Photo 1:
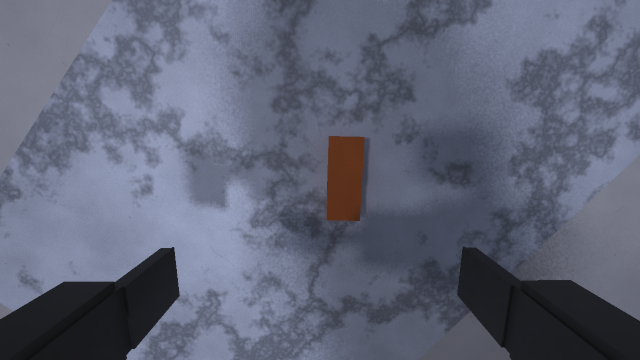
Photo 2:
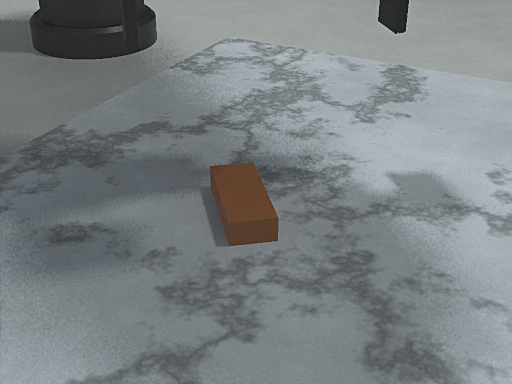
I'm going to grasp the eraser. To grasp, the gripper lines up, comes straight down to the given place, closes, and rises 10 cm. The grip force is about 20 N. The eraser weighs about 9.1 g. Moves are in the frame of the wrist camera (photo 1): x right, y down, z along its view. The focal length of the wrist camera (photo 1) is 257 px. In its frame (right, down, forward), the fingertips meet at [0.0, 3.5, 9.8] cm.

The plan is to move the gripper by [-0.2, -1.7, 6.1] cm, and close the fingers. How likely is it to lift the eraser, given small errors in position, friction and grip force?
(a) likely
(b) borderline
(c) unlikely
a

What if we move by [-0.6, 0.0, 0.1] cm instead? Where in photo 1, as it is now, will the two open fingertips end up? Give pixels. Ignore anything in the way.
[163, 270] and [442, 270]

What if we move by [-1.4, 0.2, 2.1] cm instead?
[172, 260] and [405, 260]

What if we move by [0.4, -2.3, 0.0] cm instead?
[187, 212] and [469, 212]

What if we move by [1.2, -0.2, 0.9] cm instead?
[217, 258] and [475, 257]
